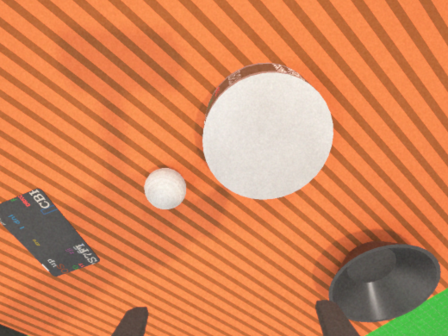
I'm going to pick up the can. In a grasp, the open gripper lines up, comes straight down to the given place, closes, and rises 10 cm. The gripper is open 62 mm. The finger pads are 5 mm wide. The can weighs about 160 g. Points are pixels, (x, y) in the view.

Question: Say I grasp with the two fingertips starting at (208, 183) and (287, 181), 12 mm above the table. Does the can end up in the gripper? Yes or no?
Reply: No
